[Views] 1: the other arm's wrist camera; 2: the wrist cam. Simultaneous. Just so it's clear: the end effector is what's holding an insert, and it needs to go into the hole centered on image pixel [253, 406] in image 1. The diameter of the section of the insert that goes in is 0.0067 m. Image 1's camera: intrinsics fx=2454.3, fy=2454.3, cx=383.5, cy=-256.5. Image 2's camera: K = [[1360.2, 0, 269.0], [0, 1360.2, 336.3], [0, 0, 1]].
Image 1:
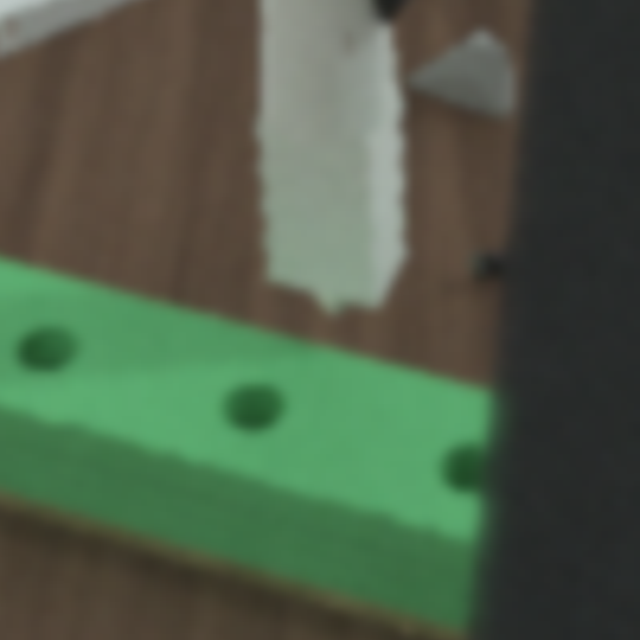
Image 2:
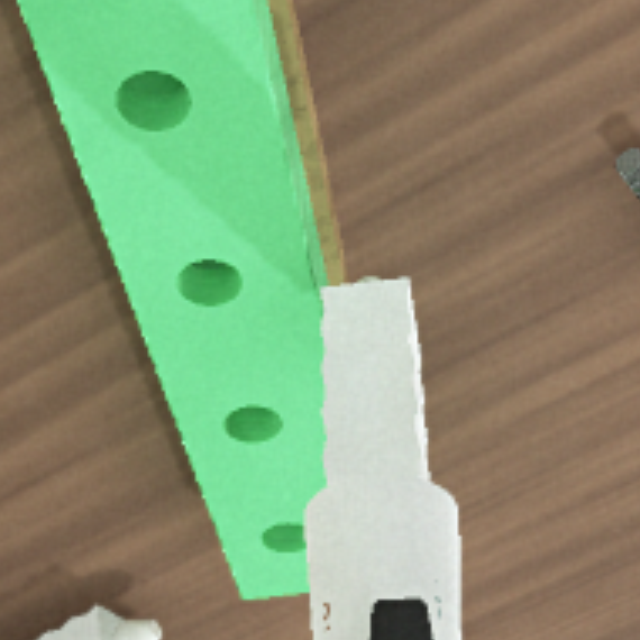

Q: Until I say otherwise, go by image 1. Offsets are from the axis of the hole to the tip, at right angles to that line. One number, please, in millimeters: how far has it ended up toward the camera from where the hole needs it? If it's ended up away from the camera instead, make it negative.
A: -15.3 mm
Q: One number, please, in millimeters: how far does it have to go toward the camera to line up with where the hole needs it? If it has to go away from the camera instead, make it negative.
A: +15.3 mm
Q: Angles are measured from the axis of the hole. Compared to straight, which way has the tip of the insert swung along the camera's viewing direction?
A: Away from the camera
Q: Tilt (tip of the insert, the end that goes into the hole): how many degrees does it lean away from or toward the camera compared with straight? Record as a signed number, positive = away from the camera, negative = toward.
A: 2.3°
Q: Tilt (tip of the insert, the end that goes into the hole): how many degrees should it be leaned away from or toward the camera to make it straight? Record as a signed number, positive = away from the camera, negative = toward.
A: -2.3°
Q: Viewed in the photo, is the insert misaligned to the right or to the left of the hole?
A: Right
